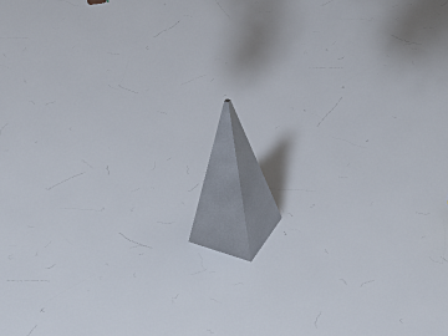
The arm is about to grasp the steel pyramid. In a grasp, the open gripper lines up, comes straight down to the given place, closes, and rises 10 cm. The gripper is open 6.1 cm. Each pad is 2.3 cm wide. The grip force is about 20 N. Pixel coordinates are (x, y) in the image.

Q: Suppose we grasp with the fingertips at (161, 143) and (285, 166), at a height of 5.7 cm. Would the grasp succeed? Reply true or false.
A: true
